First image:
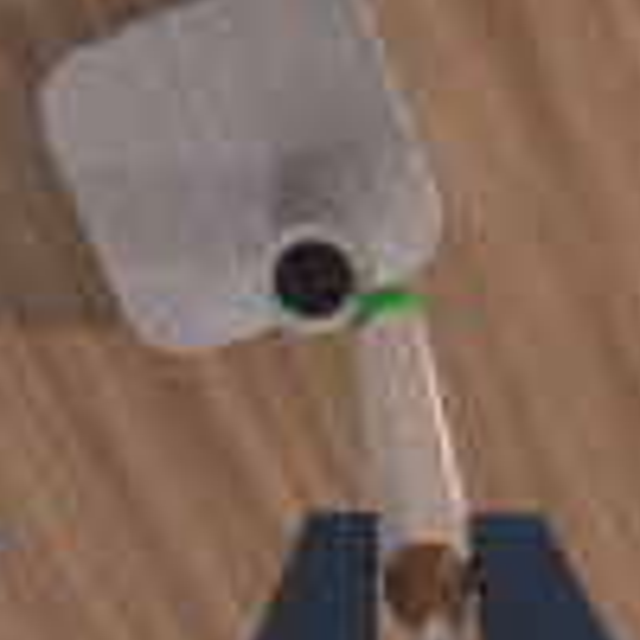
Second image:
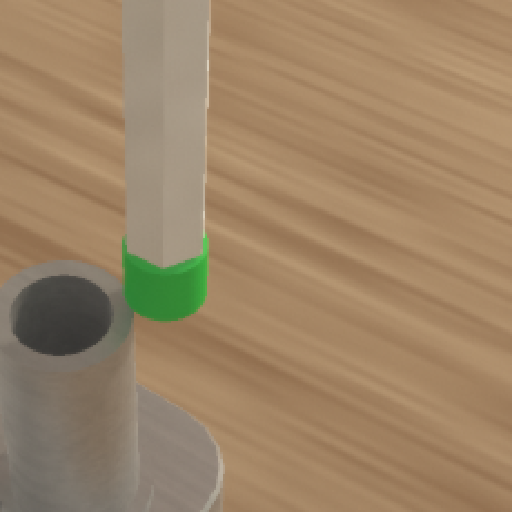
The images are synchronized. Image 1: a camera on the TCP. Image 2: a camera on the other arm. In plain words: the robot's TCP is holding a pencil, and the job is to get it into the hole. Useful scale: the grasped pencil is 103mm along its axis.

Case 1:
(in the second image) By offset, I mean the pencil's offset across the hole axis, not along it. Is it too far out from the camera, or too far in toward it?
Too far out from the camera, 1.0 mm.
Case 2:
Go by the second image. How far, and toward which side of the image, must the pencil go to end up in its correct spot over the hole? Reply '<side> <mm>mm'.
left 13.0mm
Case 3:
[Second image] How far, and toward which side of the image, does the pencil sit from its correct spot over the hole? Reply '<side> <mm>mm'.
right 13.0mm
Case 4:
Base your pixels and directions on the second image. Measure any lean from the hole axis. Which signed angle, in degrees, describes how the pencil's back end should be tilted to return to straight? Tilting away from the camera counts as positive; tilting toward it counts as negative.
-2.8°
